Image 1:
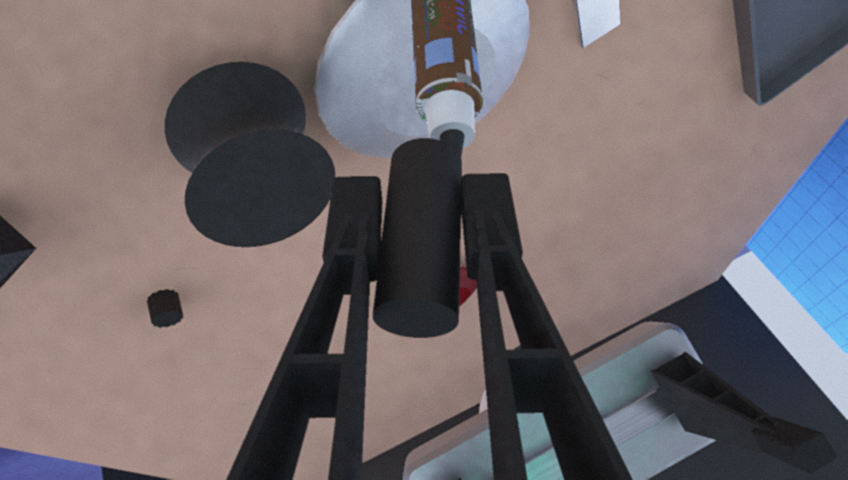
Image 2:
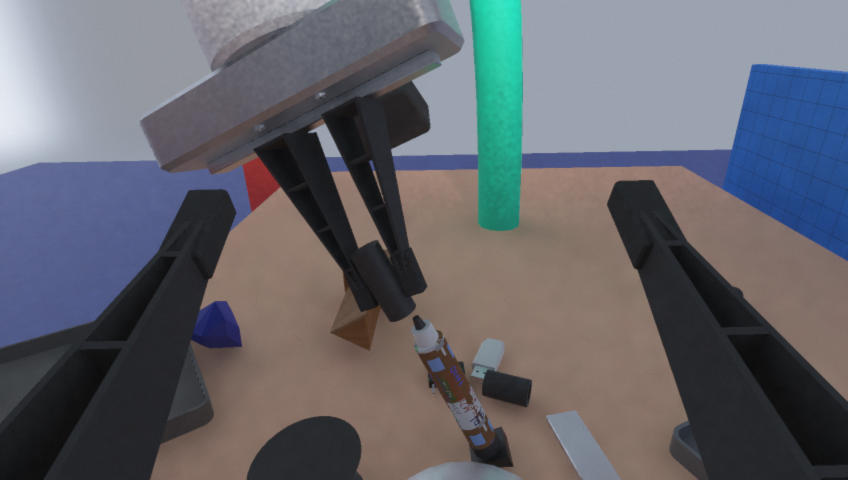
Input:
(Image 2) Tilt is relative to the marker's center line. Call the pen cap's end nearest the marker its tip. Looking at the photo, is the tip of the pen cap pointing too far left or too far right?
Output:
It's pointing too far right.

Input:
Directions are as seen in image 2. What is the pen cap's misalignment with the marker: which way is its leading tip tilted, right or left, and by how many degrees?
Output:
Right, 1.7 degrees

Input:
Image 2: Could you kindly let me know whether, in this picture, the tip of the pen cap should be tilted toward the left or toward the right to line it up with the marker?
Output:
The tip should be tilted toward the left.

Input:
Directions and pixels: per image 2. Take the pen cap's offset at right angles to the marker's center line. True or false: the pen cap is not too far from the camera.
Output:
False

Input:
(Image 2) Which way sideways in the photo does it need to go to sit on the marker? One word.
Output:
right

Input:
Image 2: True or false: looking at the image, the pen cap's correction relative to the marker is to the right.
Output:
True

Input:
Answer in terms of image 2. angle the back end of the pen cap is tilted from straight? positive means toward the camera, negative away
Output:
-8.9°
